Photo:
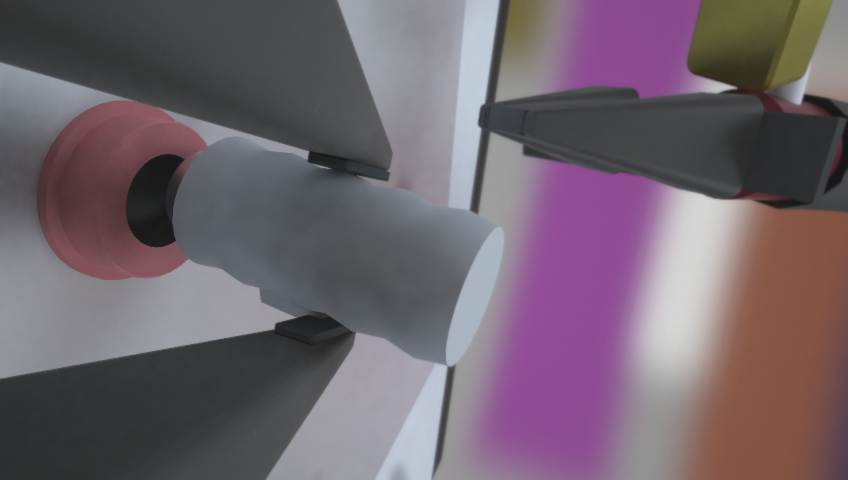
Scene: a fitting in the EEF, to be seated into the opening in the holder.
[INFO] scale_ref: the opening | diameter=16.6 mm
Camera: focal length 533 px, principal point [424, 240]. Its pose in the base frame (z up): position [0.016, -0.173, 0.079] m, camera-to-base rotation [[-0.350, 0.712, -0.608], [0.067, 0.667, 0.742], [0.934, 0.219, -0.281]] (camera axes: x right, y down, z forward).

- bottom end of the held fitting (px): [200, 192]
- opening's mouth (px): [165, 201]
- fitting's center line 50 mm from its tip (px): [451, 287]
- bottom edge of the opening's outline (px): [153, 247]
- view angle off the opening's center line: 48 degrees
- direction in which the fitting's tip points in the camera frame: [-0.89, -0.32, 0.32]
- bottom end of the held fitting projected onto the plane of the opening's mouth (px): [186, 189]
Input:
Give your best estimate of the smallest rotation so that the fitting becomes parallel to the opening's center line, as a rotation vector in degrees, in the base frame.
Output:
[2, -6, 0]
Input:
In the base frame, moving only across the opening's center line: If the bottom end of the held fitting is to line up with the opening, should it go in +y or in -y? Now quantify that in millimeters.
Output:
-y, 1.5 mm
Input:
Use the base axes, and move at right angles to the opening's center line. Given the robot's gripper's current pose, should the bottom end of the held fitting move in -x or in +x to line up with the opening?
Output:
+x
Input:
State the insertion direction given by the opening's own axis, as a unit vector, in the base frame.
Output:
[0.00, 0.00, -1.00]
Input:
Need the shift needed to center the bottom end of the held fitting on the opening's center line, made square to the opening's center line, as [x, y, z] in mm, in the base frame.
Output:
[4.9, -1.5, 0.0]
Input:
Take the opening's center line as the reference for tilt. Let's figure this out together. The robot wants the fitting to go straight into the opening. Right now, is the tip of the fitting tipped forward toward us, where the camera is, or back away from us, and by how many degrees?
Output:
Back away from us, 2 degrees.
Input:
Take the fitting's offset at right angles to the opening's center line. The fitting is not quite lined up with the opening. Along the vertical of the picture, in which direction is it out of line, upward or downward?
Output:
Upward
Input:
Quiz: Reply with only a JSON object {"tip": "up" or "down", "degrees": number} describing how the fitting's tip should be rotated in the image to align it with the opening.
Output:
{"tip": "down", "degrees": 6}
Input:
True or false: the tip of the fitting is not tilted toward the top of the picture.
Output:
False
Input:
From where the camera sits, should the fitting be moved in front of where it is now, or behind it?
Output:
in front
